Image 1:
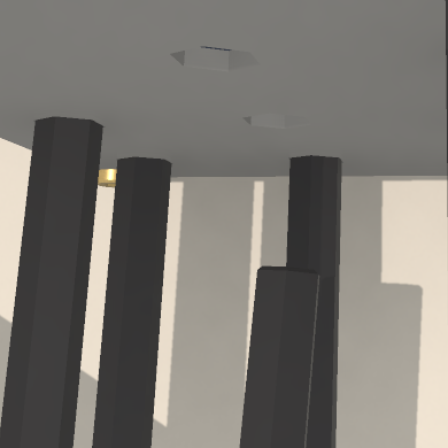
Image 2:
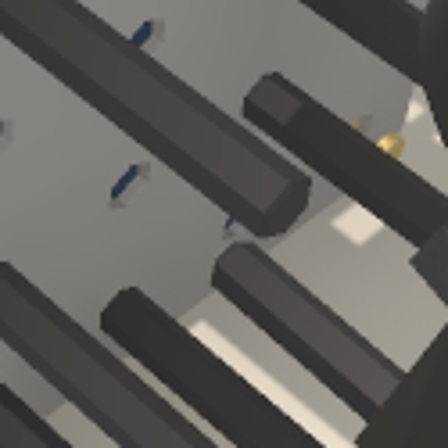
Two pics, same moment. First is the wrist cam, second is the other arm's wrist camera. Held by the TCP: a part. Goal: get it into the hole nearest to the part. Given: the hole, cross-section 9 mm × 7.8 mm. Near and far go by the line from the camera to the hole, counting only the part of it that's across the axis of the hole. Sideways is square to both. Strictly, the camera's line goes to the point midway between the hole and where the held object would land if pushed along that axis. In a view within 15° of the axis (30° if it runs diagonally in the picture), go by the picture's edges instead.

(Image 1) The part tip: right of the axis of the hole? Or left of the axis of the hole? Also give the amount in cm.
0.22 cm right
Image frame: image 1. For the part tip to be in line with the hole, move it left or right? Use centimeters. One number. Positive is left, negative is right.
+0.22
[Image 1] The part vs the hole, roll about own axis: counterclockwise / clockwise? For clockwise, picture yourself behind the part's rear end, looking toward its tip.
clockwise
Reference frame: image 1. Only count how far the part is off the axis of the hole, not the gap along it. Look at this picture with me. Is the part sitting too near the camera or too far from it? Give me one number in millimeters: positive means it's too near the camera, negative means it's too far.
-1.3 mm
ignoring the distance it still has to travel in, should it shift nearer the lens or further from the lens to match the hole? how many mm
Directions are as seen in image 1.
nearer the lens, 1.3 mm
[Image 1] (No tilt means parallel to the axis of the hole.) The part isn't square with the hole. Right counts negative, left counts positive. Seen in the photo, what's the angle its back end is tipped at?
3.2°
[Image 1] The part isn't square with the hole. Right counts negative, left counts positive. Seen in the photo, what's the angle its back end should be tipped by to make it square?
-3.2°
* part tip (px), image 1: [289, 269]
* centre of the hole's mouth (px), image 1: [277, 121]
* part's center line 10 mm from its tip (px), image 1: [281, 356]
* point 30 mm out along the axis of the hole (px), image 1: [266, 377]
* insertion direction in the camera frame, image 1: [0.01, -0.96, 0.29]
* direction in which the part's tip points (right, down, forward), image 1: [0.07, -0.95, 0.30]
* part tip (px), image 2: [229, 261]
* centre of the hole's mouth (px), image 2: [130, 186]
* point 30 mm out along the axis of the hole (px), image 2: [287, 313]
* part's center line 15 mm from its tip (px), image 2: [306, 328]
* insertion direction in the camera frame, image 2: [-0.66, -0.55, 0.51]
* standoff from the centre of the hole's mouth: 1.77 cm
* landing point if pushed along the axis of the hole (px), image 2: [138, 187]
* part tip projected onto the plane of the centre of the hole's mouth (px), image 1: [294, 124]
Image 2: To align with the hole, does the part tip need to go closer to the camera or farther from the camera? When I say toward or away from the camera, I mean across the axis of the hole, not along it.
closer
